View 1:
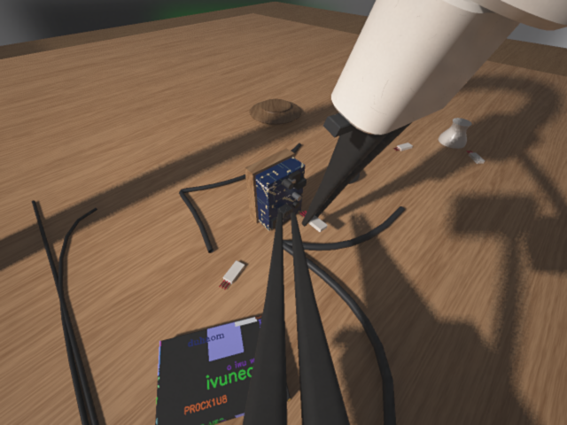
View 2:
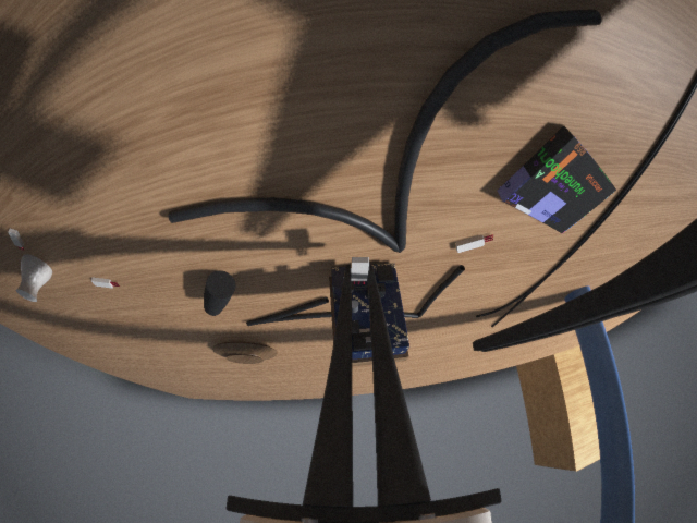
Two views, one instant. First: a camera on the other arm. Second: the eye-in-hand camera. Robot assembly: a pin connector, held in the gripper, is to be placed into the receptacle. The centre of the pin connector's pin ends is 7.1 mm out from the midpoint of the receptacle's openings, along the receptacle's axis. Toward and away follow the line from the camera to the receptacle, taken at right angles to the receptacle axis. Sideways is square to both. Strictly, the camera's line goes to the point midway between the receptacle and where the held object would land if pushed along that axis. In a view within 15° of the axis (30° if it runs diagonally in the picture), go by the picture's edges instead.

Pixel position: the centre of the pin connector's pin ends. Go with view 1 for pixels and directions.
[302, 212]
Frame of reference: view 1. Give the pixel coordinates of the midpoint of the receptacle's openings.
[288, 213]
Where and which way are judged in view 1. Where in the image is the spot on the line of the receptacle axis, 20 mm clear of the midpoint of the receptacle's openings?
[303, 226]
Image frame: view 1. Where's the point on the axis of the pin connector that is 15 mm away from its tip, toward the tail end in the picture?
[314, 221]
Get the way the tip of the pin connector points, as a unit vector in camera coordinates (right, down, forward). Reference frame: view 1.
[-0.64, -0.54, 0.55]
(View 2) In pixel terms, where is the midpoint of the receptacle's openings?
[376, 287]
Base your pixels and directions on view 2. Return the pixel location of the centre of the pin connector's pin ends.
[358, 283]
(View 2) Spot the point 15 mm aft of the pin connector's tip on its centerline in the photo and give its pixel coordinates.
[359, 270]
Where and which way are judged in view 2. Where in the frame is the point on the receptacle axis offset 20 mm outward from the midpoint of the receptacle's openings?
[379, 270]
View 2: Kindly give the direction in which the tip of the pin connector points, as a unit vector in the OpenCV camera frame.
[0.00, 0.51, 0.86]
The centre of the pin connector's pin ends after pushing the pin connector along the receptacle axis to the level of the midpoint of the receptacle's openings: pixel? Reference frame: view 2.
[358, 289]
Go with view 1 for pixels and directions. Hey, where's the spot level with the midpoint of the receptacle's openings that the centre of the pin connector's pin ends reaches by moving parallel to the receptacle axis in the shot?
[297, 207]
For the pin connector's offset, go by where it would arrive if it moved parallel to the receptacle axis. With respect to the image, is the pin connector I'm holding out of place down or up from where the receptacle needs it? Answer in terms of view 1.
up
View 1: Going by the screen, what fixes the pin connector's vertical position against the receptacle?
Bring it lower
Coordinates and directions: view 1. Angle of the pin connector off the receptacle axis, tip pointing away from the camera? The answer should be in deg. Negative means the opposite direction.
1
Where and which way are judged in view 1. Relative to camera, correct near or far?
Near
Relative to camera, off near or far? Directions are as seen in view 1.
Far
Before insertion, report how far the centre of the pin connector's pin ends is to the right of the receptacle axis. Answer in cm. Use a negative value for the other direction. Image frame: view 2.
-1.0
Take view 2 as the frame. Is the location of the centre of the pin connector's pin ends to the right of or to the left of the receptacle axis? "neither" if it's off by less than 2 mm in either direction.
left
